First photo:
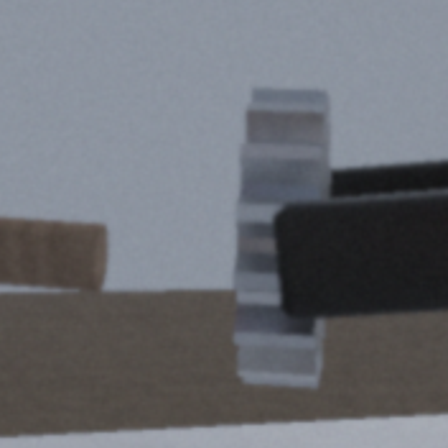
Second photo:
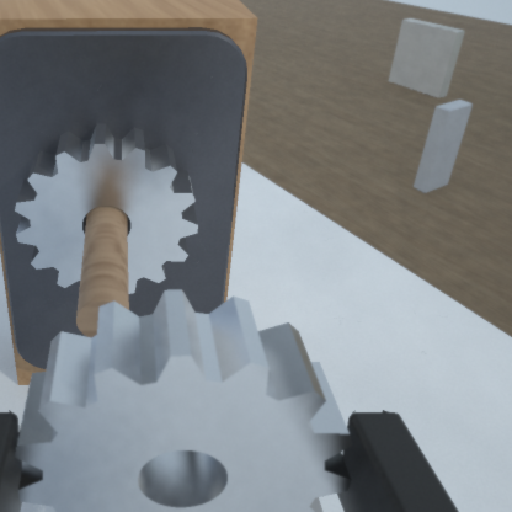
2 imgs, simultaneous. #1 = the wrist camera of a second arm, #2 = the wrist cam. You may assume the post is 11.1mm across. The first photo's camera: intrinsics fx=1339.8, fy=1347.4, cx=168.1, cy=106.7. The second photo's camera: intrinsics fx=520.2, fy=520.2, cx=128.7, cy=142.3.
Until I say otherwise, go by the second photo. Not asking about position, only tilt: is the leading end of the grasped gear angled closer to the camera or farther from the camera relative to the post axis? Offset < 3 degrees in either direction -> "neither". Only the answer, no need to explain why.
neither

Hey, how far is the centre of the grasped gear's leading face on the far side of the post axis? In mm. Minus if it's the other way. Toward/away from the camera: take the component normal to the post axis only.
-3

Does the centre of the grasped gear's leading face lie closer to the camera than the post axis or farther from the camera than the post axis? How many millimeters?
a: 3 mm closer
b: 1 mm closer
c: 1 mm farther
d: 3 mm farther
a

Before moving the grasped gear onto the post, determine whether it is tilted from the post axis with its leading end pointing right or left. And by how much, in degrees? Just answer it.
1 degree right
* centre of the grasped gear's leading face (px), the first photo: [250, 233]
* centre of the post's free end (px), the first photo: [101, 258]
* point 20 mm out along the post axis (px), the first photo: [224, 266]
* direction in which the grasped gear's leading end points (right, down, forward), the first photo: [-0.99, -0.03, 0.16]
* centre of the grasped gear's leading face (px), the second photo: [175, 405]
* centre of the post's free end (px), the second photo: [102, 321]
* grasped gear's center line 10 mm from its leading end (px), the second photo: [181, 464]
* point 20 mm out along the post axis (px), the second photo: [99, 407]
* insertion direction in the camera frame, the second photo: [-0.02, -0.44, 0.90]
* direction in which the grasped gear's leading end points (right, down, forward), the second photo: [0.00, -0.42, 0.91]
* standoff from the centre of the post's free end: 23 mm
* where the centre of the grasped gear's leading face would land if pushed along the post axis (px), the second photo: [165, 306]
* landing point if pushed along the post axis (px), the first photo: [117, 224]

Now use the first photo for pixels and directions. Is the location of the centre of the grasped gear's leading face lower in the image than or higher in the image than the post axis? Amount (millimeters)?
6 mm higher

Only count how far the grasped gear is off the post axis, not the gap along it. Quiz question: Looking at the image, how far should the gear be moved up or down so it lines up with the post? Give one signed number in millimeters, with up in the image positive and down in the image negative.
-6 mm
